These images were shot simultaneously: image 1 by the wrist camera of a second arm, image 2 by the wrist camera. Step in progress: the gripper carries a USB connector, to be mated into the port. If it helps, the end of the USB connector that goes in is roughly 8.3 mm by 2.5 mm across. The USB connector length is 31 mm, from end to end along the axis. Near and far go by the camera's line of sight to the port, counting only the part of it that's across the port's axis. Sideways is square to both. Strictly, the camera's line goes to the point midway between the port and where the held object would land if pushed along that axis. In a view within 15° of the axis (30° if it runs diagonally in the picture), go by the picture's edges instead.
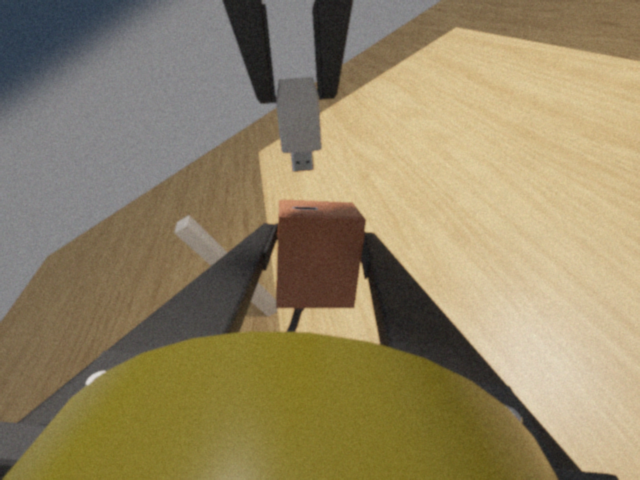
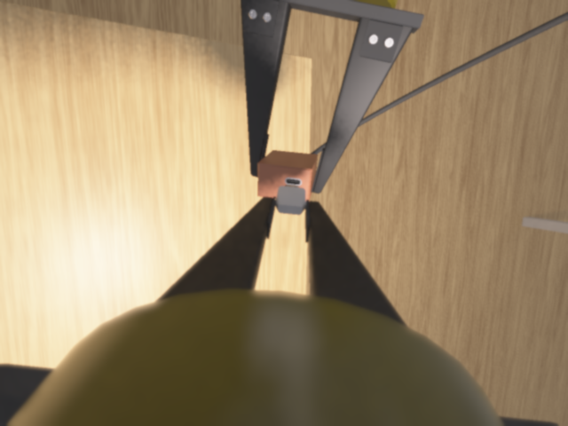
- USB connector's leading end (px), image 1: [303, 170]
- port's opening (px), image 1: [305, 208]
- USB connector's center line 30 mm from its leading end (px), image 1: [295, 80]
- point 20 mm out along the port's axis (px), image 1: [308, 156]
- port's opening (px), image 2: [293, 181]
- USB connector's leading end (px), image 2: [292, 186]
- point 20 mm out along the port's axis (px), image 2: [287, 192]
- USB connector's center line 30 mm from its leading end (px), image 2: [290, 209]
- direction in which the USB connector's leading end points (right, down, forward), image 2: [0.06, -0.42, 0.91]
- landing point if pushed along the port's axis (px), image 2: [296, 179]
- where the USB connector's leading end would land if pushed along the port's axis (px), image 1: [301, 209]

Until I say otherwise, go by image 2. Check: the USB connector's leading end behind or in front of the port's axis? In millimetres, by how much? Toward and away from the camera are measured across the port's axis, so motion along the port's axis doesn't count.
in front, 2.4 mm

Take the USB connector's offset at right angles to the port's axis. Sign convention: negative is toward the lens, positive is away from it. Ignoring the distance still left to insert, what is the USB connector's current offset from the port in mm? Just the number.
-2.4

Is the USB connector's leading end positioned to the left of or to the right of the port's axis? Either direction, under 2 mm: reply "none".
none

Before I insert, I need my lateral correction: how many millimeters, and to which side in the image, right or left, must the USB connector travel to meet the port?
0.9 mm, left

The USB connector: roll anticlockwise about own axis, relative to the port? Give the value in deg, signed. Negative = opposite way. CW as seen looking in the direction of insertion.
-1

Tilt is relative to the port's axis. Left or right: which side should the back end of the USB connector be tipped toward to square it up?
Left

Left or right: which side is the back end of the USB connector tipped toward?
Right
